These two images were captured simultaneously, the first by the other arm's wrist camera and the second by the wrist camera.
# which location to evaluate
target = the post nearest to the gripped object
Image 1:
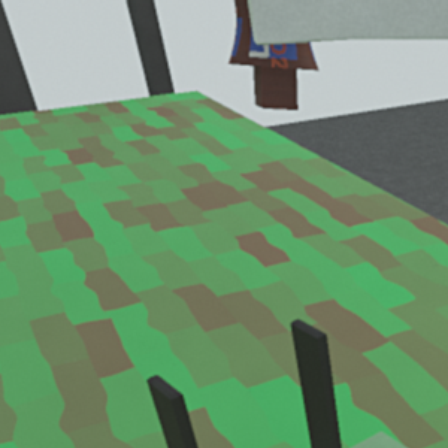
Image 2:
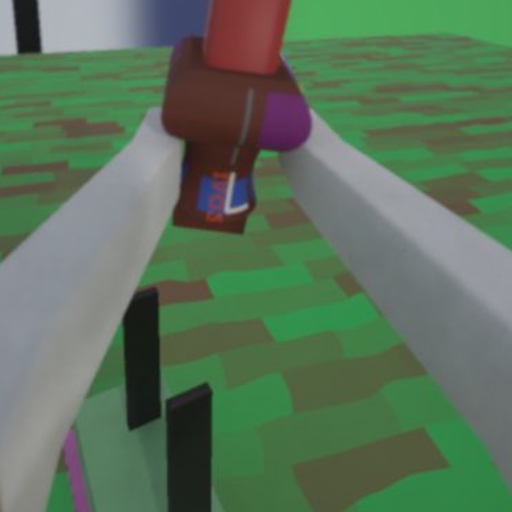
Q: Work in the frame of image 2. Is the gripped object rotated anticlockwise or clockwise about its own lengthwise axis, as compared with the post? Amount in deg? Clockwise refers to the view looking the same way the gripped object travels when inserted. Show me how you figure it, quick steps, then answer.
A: Across its leading end, its midline runs from [172, 215] to [242, 224]
Matched to the post, that would run from [174, 226] to [237, 213]
So it's rolled about 25° clockwise
So: 25° clockwise
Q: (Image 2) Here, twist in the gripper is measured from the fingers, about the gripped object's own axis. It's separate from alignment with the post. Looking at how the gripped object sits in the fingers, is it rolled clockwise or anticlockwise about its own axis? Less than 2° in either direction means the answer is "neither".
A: neither
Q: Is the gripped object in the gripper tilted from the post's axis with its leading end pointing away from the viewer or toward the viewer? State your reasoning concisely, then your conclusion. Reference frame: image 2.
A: If it were straight, the gripped object would be seen about 57° from end-on
It's seen about 50° from end-on
Its top leans 57 - 50 = 7° toward the viewer, so its leading end points away from the viewer
So: away
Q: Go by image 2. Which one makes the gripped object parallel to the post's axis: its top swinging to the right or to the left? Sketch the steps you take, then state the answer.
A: Leading end at [207, 220]
50 mm back along its center line: [239, 49]
If it were straight, that would be at [208, 39]
The difference has a component of 29.7 px to the right
At about 4.17 px/mm, that's 29.7 / 4.17 = 7.1 mm
Its top leans asin(7.1 / 50) = 8° that way, so its leading end points to the left
So: left
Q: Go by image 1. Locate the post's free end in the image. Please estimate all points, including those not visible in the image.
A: [307, 326]
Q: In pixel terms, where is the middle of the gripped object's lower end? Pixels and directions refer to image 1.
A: [275, 108]
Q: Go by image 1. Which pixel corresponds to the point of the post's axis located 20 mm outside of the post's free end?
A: [298, 262]
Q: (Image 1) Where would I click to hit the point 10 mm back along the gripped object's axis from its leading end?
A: [274, 64]
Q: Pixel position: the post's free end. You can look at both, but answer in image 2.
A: [189, 392]
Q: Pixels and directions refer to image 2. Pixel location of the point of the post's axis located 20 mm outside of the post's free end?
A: [189, 338]
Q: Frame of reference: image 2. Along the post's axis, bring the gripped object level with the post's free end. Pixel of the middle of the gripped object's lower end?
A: [206, 395]
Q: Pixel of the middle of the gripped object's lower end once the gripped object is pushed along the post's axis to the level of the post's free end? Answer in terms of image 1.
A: [307, 318]
